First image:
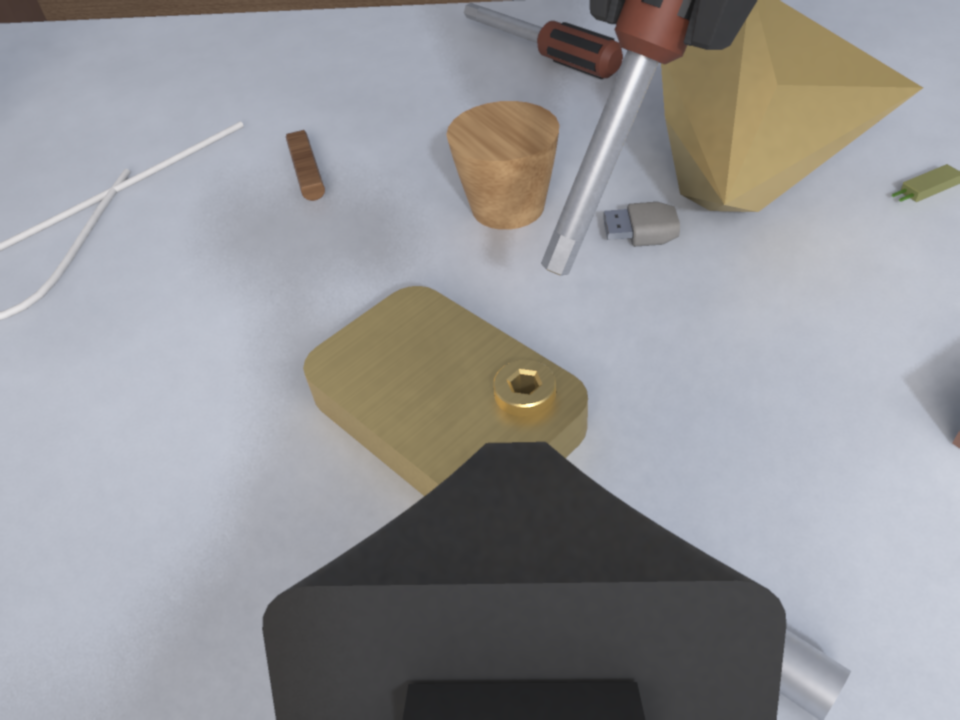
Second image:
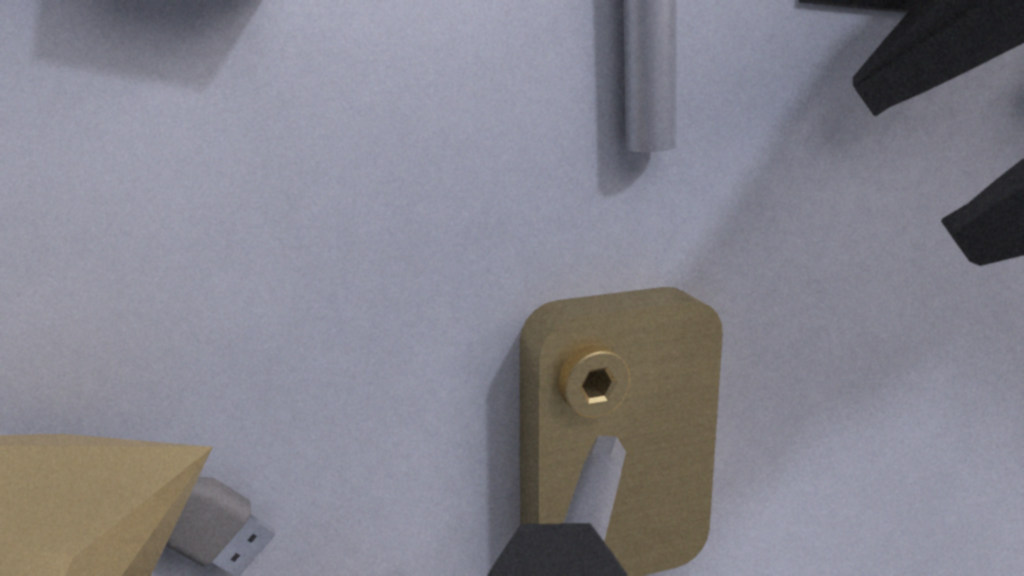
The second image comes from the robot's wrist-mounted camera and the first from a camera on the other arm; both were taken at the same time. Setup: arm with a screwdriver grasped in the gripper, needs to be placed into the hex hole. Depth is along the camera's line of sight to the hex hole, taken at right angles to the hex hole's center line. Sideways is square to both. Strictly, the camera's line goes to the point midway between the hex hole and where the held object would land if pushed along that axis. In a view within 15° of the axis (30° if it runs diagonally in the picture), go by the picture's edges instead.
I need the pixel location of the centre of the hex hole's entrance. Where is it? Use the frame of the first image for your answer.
(524, 381)
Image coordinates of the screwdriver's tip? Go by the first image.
(554, 270)
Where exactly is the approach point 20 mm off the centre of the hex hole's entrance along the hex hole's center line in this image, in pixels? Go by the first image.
(521, 332)
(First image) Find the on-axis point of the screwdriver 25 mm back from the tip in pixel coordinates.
(591, 179)
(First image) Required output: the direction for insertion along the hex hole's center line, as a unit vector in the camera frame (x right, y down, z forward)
[0.08, 0.68, 0.73]
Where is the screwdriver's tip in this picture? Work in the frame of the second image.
(607, 450)
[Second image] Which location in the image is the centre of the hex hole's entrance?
(598, 385)
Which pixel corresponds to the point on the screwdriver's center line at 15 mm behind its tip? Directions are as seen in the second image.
(598, 481)
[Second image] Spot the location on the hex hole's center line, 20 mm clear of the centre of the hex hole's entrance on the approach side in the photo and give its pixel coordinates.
(635, 417)
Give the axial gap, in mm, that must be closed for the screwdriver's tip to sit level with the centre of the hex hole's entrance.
33 mm
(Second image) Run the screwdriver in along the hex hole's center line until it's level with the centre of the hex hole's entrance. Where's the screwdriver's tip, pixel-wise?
(549, 391)
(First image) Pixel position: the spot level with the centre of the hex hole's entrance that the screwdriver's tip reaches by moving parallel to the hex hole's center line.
(555, 356)
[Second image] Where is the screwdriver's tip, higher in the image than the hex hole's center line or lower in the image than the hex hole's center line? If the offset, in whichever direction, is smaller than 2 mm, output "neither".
lower
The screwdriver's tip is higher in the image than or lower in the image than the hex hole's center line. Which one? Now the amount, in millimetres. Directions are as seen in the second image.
10 mm lower
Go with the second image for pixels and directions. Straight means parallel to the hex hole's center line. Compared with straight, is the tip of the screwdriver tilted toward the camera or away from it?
The tip is tilted 26° away from the camera.
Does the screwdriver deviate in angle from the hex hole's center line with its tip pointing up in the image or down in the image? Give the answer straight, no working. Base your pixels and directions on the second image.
up
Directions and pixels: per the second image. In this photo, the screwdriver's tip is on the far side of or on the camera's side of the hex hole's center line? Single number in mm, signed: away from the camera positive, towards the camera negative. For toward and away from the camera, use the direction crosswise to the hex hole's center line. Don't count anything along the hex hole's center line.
-9
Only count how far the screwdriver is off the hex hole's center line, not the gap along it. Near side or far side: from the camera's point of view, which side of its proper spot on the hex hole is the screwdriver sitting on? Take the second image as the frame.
Near side
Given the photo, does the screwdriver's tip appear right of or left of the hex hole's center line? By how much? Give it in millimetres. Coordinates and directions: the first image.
9 mm right
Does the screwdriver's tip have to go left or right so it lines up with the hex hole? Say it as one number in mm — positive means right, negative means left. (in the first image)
-9
